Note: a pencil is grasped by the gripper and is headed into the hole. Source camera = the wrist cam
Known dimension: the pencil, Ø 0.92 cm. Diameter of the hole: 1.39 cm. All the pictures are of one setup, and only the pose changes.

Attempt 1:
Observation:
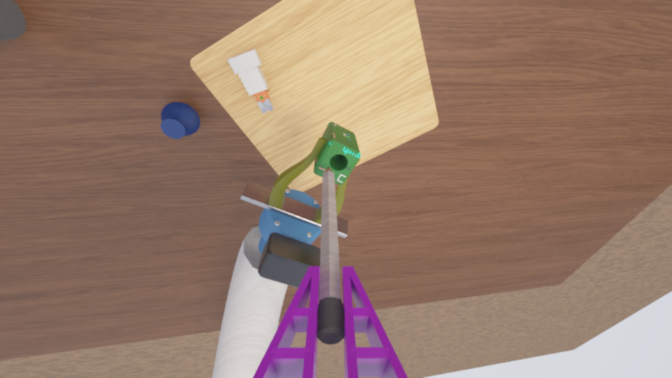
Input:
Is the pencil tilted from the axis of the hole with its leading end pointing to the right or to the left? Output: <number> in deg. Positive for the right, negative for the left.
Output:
0

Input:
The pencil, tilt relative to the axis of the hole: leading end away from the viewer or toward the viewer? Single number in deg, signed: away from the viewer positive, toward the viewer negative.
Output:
0
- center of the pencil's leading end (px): (328, 166)
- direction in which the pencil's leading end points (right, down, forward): [-0.03, -0.53, 0.85]

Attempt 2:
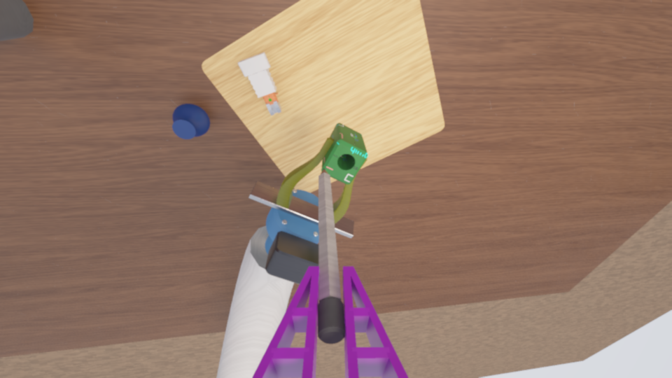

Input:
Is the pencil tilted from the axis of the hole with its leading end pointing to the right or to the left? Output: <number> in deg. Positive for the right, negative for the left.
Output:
-3

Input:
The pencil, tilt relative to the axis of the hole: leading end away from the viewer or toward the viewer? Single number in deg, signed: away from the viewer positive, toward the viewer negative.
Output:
0
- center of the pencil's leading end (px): (324, 169)
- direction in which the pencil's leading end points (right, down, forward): [-0.06, -0.51, 0.86]

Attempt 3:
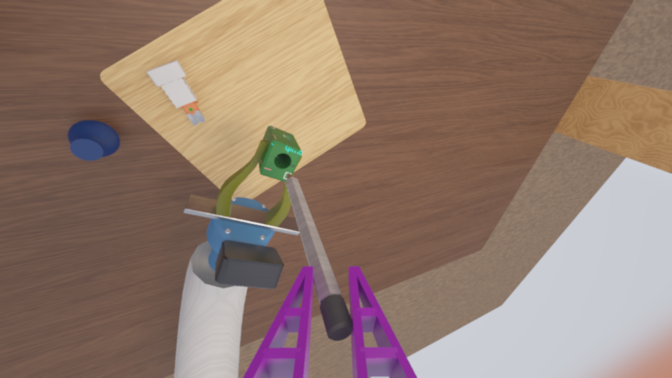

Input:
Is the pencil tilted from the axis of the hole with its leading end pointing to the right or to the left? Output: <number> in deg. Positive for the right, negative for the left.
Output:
0

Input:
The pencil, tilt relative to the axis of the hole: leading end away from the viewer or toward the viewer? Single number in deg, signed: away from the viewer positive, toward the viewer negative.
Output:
0
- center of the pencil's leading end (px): (289, 173)
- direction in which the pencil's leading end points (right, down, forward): [-0.30, -0.48, 0.83]

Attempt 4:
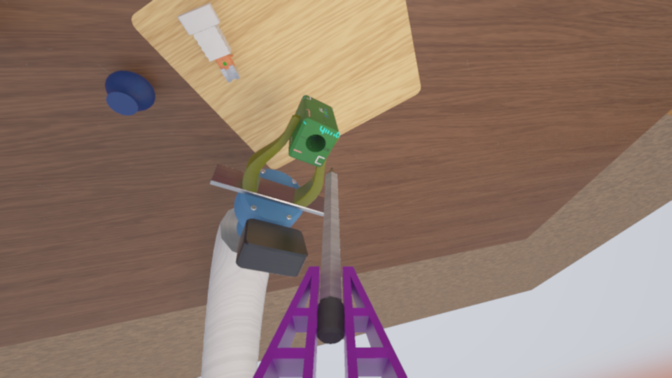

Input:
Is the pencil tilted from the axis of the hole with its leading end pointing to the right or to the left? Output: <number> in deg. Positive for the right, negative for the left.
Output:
5

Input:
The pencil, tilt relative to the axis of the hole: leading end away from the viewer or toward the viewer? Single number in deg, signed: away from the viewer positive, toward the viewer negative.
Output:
9
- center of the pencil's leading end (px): (331, 168)
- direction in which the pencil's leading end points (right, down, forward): [-0.01, -0.52, 0.85]

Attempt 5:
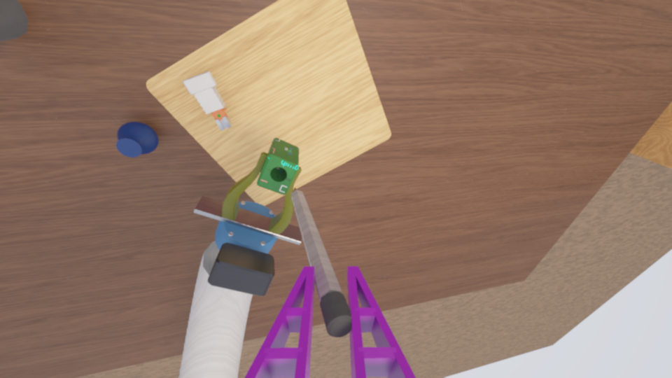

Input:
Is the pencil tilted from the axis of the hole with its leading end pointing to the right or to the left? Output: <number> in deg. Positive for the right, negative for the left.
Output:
-8

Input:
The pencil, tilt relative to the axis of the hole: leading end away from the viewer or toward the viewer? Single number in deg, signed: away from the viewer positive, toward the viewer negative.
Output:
8
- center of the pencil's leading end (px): (294, 188)
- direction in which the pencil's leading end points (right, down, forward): [-0.27, -0.37, 0.89]

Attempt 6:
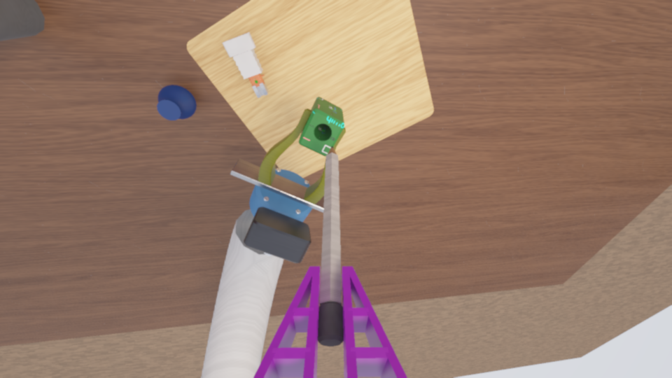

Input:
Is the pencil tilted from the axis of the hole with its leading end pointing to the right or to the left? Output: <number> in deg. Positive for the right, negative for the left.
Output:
0

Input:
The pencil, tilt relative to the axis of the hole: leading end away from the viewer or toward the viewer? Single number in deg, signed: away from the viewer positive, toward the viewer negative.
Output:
-10
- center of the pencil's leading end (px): (332, 146)
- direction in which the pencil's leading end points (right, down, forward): [-0.01, -0.67, 0.75]

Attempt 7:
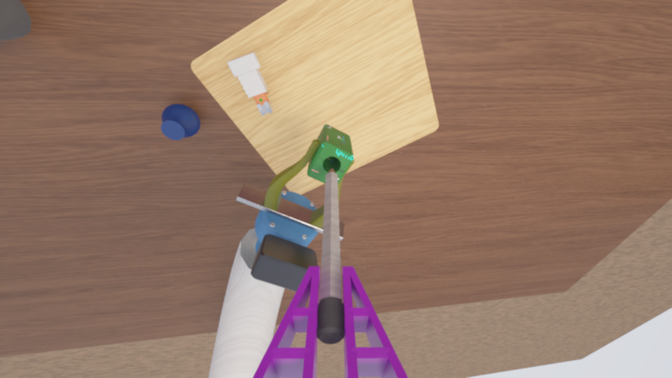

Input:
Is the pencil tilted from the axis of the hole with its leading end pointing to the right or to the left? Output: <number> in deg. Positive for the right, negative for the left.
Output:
0

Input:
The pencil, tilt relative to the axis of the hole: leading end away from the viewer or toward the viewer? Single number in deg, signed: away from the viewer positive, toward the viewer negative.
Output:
0
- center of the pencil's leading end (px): (331, 168)
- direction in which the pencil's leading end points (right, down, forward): [-0.01, -0.52, 0.85]

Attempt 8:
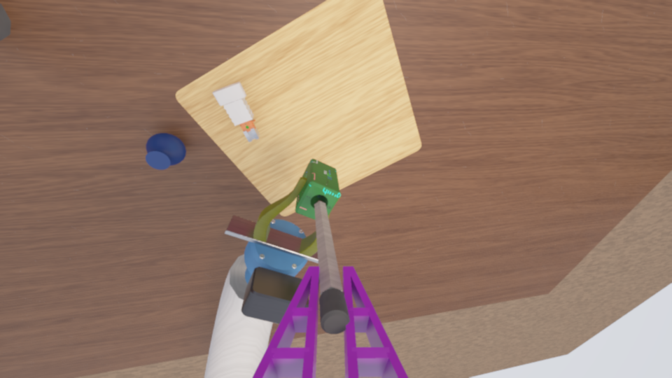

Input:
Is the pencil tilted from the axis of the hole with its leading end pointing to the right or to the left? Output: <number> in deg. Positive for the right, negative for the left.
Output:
-2

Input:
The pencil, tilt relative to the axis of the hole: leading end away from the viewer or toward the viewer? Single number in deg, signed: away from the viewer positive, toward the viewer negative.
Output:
14
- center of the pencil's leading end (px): (319, 200)
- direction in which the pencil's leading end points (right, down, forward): [-0.11, -0.27, 0.96]
